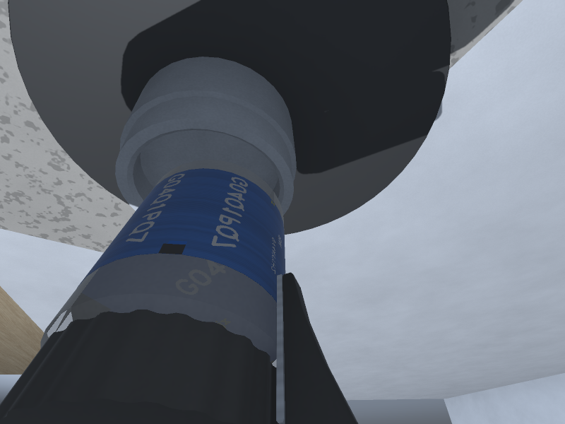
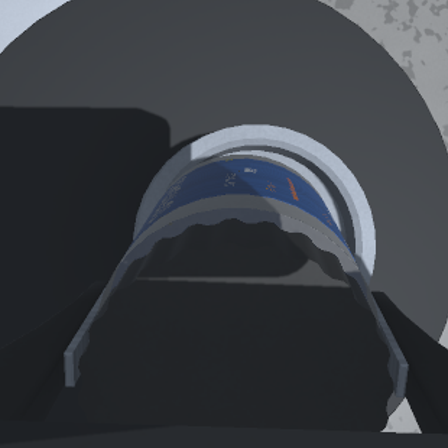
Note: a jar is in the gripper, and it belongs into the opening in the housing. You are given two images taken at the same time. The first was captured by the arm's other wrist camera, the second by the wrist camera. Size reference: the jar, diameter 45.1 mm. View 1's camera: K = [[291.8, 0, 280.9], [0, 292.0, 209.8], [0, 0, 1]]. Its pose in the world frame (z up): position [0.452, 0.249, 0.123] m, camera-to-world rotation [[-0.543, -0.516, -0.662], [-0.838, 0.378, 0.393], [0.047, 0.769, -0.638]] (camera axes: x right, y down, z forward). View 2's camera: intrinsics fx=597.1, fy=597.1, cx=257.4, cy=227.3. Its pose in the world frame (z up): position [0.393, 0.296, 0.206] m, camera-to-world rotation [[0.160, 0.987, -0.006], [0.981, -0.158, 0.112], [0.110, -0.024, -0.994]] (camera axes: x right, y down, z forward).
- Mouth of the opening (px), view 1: (209, 193)
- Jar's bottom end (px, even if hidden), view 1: (218, 218)
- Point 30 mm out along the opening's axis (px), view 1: (198, 262)
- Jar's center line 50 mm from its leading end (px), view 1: (175, 358)
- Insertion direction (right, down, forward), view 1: [-0.05, -0.77, 0.64]
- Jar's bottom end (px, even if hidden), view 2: (242, 244)
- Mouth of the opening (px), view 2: (258, 244)
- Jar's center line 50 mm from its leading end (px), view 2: (238, 336)
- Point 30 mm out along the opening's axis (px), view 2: (273, 244)
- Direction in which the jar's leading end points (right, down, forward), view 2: [-0.01, -0.27, 0.96]
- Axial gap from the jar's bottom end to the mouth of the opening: 14.5 mm
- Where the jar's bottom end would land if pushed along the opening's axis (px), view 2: (237, 244)
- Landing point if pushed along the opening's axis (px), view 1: (221, 188)

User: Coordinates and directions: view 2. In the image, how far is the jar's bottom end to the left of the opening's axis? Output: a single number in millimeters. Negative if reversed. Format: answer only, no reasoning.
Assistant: 5.7

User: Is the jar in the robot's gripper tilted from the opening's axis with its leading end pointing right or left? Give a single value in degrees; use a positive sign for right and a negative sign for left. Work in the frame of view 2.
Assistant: 5

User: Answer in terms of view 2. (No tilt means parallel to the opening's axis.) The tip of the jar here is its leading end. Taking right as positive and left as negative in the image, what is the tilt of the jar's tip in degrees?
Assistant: 5°

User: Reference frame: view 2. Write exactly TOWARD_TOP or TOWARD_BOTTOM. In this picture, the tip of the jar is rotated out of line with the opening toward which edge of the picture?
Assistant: TOWARD_TOP

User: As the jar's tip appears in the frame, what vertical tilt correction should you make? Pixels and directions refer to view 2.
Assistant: Tip tilted down
